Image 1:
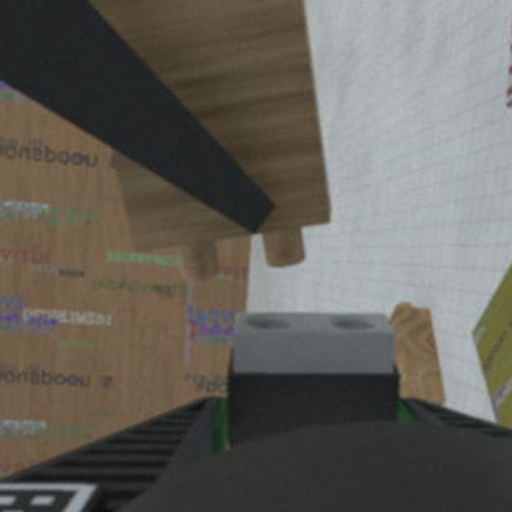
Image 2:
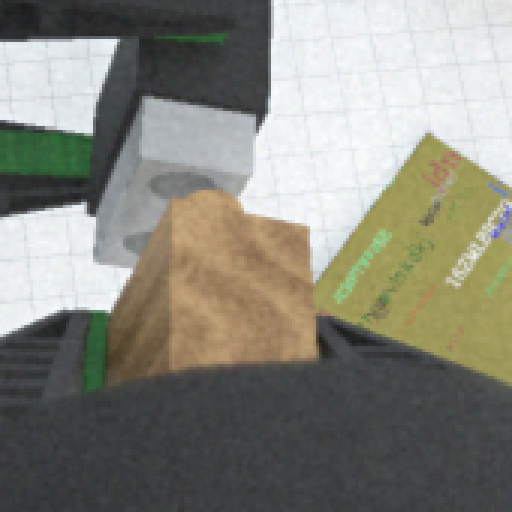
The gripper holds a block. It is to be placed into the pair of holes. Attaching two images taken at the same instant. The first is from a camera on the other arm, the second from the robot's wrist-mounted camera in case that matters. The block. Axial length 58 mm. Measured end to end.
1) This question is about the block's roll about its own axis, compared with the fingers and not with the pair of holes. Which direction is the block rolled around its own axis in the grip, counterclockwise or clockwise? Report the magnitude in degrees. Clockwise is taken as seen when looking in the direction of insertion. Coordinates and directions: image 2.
16.2° clockwise
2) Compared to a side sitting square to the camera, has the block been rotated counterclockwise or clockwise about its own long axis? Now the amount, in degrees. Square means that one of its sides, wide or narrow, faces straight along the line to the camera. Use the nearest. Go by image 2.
18.8° clockwise
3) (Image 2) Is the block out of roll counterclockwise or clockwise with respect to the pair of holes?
Clockwise
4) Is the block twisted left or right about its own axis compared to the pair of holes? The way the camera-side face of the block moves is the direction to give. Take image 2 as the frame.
Right
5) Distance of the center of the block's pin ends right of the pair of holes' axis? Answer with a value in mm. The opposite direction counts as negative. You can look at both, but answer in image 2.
2.7
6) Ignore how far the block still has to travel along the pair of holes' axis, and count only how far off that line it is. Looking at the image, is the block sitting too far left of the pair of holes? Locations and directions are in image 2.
No
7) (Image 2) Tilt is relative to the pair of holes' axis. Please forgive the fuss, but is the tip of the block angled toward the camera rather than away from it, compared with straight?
No
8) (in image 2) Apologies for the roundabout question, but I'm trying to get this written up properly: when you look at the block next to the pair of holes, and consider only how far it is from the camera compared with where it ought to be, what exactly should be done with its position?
Move it farther from the camera
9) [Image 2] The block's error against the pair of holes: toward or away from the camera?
Toward
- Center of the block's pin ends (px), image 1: (243, 269)
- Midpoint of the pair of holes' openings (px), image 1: (313, 321)
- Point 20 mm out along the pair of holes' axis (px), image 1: (315, 228)
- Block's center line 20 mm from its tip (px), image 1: (226, 171)
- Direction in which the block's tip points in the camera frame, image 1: [0.16, 0.91, 0.39]
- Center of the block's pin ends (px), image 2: (186, 248)
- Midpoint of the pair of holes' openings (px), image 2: (167, 222)
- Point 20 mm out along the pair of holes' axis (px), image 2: (159, 351)
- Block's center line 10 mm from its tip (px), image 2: (186, 312)
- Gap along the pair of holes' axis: 11.5 mm
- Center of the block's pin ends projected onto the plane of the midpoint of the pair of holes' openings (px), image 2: (190, 171)
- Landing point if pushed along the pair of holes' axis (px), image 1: (244, 321)
